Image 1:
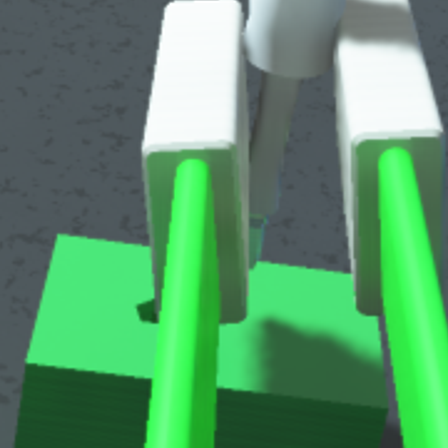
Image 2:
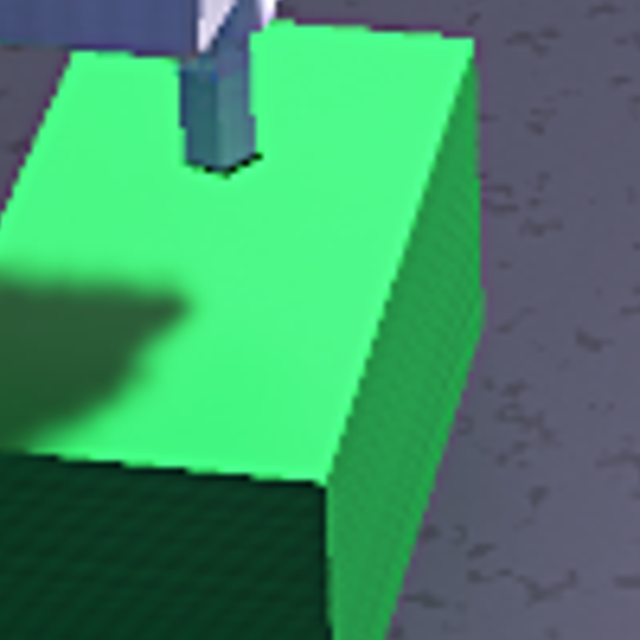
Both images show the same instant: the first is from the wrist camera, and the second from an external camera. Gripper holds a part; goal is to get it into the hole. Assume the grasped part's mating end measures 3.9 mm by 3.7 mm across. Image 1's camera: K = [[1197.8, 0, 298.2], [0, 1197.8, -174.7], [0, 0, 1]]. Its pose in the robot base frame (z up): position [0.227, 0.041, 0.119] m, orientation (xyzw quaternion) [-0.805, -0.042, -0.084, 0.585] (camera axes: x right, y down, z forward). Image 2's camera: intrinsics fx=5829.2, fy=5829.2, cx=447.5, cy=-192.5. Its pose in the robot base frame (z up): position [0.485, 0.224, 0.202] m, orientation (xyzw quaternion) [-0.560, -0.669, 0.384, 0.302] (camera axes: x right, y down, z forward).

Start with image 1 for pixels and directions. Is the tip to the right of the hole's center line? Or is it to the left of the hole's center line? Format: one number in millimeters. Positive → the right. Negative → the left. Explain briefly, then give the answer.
Tip at [243, 260], hole at [153, 311]
Gap along the axis ≈ 7.0 mm
Pushed straight in, it lands at [233, 308]
Its miss has a component of 78.0 px to the right
Scale that way ≈ 8.42 px/mm
Offset = 78.0 / 8.42 = 9.3 mm
Final answer: 9.3
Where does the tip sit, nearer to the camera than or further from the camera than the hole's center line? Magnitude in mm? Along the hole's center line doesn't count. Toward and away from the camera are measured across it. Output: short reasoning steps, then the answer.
Image 1: tip at [243, 260], hole at [153, 311]
Image 2: tip at [218, 150], hole at [221, 153]
Let g be the gap along the axis, d the offset away from image 1's camera, and s the offset to the right in image 1
s ≈ 9.3 mm
In image 1 it looks 7.1 mm out along the axis: 0.76 g + 0.65 d - 0.03 s = 7.1
In image 2 it looks -0.2 mm across the axis (right is positive): 0.94 d - 0.33 s = -0.2
Solving: g = 7.1 mm, d = 3.1 mm
Final answer: 3.1 mm further
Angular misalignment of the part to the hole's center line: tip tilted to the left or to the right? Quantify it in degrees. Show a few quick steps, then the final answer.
Tip at [243, 260]
30 mm back along its center line: [290, 36]
If it were straight, that would be at [289, 36]
The difference has a component of 0.7 px to the right
At about 9.02 px/mm, that's 0.7 / 9.02 = 0.1 mm
Its back end leans asin(0.1 / 30) = 0° that way
Final answer: 0°
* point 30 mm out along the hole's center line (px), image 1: [193, 89]
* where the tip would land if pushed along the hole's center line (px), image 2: [224, 258]
